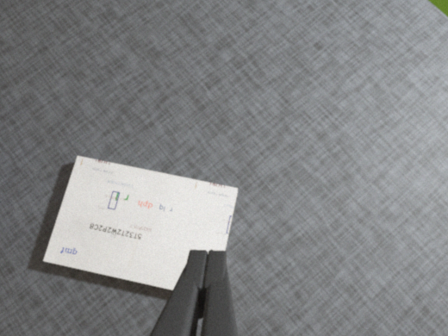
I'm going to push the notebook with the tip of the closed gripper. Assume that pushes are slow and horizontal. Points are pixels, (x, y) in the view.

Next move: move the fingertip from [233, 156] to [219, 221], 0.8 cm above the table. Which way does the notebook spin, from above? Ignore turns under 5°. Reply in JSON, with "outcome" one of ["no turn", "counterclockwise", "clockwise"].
{"outcome": "clockwise"}
